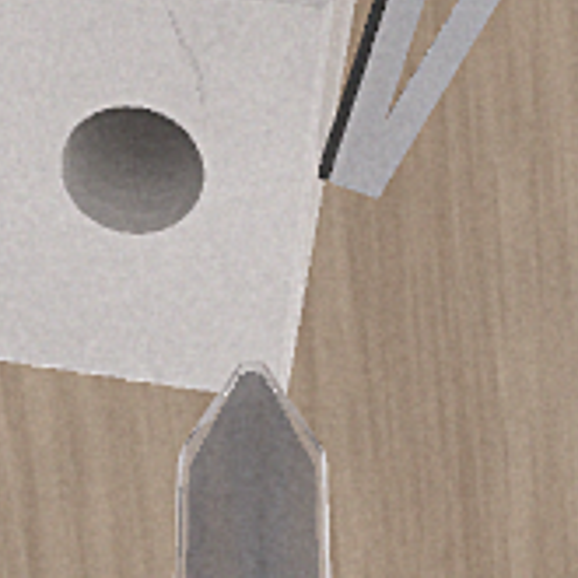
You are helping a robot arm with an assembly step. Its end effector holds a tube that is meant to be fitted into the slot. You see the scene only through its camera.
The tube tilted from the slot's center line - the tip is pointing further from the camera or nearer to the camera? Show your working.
If it were straight, the tube would be seen about 34° from end-on
It's seen about 43° from end-on
Its back end leans 43 - 34 = 9° further from the camera, so its tip points nearer to the camera
So: nearer
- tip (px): (252, 373)
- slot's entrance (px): (132, 170)
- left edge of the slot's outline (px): (62, 152)
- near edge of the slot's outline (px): (147, 108)
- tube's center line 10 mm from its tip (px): (252, 496)
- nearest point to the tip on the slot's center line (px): (76, 356)
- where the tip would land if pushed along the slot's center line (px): (289, 184)
